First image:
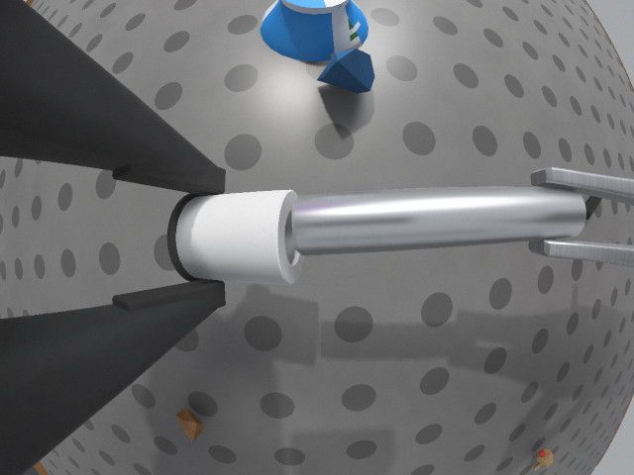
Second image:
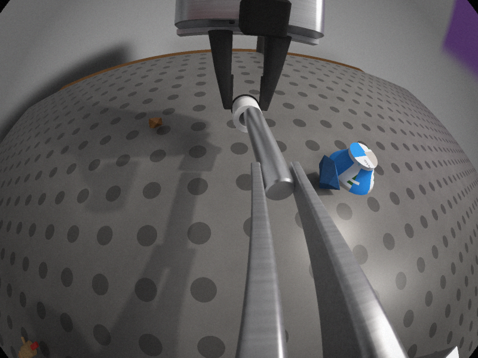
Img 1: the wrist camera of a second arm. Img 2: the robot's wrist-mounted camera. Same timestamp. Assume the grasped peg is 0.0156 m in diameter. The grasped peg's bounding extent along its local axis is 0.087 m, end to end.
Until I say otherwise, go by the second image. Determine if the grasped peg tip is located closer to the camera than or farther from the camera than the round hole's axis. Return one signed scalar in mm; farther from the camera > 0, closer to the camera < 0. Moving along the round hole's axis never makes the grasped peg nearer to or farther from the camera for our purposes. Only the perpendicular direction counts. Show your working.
The second image: tip at (252, 114), round hole at (248, 119)
The first image: tip at (298, 226), round hole at (293, 237)
Let g be the gap along the axis, d the offset away from the second image's camera, and s the offset to the right in the second image
s ≈ 4.6 mm
In the second image it looks -3.1 mm out along the axis: 0.38 g + 0.93 d - 0.04 s = -3.1
In the first image it looks 1.1 mm out along the axis: 0.96 g + 0.28 d - 0.09 s = 1.1
Solving: g = 2.8 mm, d = -4.3 mm
Answer: -4.3
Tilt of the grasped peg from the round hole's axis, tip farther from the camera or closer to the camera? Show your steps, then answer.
Tip at (252, 114)
50 mm back along its center line: (265, 147)
If it were straight, that would be at (261, 142)
The difference has a component of 5.3 px farther from the camera
At about 1.38 px/mm, that's 5.3 / 1.38 = 3.8 mm
Its rear end leans asin(3.8 / 50) = 4° that way, so its tip points closer to the camera
Answer: closer
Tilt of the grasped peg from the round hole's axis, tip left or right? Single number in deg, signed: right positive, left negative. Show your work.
Tip at (252, 114)
50 mm back along its center line: (265, 147)
If it were straight, that would be at (261, 142)
The difference has a component of 2.7 px right
At about 1.61 px/mm, that's 2.7 / 1.61 = 1.7 mm
Its rear end leans asin(1.7 / 50) = 2° that way, so its tip points left
Answer: -2
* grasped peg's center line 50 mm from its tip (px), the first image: (483, 215)
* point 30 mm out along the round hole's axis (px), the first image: (402, 237)
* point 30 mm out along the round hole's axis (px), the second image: (251, 134)
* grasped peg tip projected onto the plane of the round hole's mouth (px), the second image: (251, 113)
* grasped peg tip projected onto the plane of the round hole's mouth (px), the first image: (287, 226)
